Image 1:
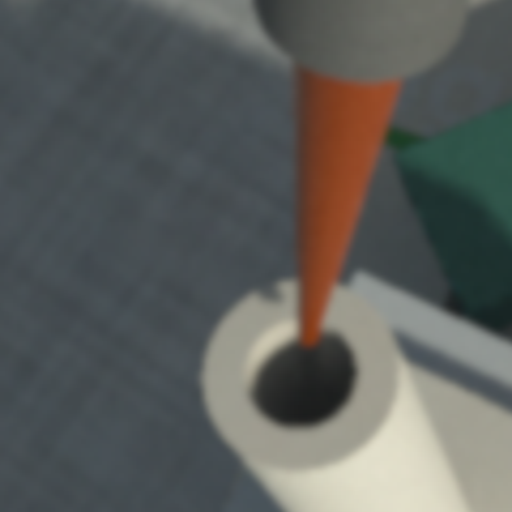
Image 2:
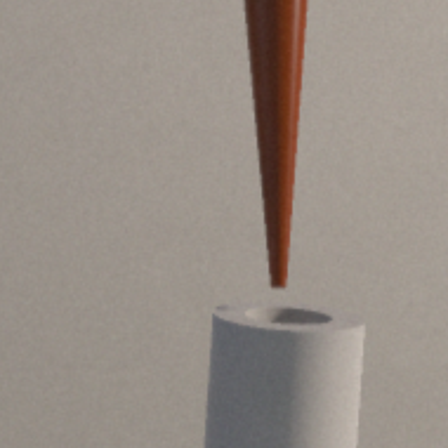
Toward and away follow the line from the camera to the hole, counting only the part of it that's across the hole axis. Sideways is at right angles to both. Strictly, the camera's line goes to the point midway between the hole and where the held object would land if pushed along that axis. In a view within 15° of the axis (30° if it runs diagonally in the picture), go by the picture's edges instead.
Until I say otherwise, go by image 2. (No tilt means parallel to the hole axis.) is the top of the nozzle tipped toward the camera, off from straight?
no
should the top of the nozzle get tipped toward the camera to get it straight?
yes
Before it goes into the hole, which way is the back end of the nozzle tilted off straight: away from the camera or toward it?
The back end is tilted 20.2° away from the camera.
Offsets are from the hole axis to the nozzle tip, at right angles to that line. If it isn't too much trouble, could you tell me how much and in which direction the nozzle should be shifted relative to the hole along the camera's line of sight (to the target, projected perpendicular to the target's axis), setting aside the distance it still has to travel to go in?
2.5 mm toward the camera
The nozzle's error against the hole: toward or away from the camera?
Away
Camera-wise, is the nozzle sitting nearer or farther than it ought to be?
farther
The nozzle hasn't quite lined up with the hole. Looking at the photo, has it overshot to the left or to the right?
It has overshot to the left.
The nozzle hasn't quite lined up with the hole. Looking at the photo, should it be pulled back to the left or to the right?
It should be pulled back to the right.
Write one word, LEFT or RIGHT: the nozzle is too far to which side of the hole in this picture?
LEFT
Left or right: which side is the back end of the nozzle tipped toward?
Left
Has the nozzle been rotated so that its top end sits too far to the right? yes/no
no
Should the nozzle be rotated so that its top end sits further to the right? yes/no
yes
